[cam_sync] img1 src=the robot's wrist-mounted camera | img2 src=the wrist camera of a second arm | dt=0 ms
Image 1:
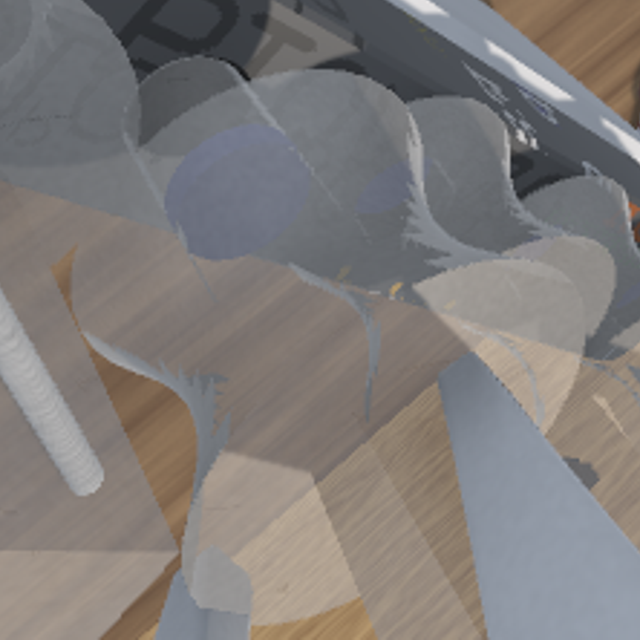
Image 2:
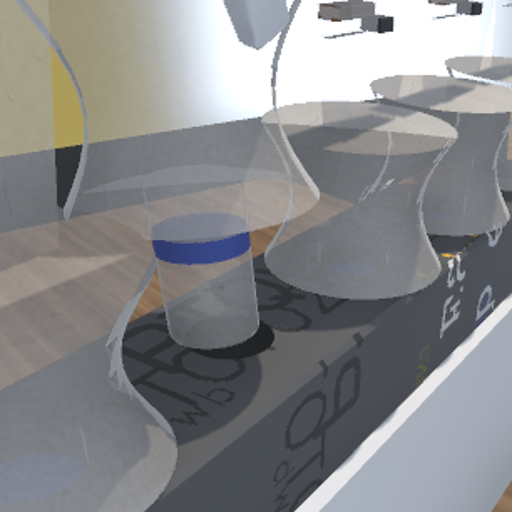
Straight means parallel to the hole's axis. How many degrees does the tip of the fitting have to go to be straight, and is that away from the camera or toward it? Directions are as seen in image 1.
3°, toward the camera

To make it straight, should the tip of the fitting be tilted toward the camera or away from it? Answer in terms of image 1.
The tip should be tilted 3° toward the camera.

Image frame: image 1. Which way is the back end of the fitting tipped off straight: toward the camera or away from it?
The back end is tipped toward the camera.

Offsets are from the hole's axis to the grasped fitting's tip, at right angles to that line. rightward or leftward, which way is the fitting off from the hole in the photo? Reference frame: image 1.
leftward

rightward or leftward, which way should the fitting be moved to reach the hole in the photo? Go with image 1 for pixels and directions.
rightward

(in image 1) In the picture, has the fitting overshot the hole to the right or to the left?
It has overshot to the left.

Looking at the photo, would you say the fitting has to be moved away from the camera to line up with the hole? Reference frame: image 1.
Yes

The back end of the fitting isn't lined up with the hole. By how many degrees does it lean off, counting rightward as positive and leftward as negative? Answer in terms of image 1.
+5°

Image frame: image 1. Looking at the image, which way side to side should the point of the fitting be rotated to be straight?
Right
